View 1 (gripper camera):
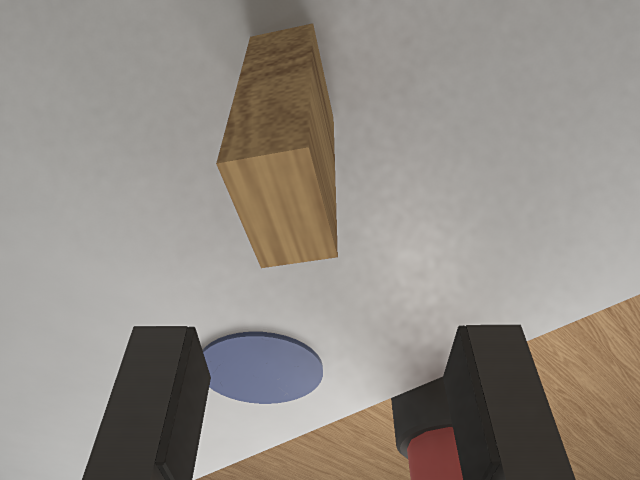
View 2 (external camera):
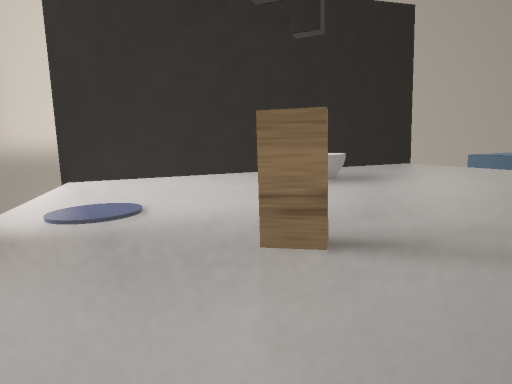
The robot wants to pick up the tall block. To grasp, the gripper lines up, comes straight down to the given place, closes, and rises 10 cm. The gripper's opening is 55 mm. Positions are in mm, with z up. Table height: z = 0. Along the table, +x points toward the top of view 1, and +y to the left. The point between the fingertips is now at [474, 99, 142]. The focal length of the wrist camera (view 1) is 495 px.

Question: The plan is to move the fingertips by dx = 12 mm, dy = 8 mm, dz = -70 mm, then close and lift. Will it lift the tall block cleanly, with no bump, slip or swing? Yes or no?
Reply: Yes
